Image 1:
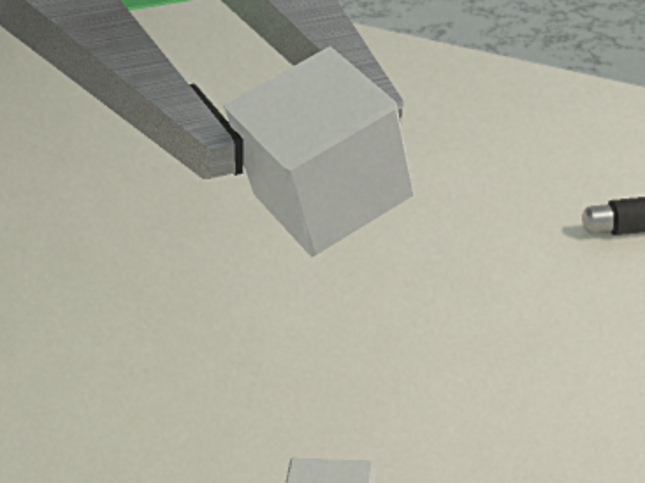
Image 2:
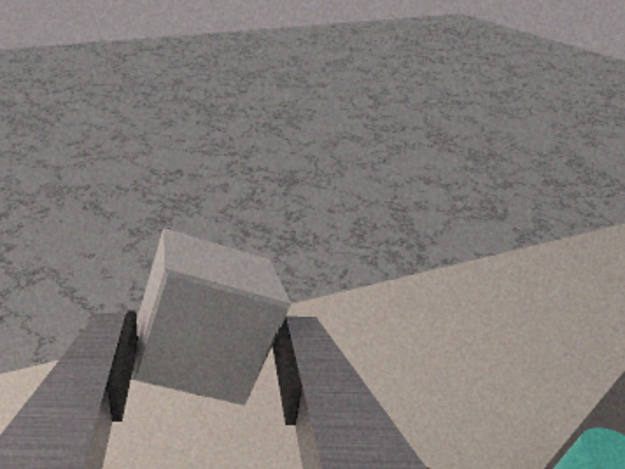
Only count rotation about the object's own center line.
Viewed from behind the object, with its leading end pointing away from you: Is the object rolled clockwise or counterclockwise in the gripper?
clockwise
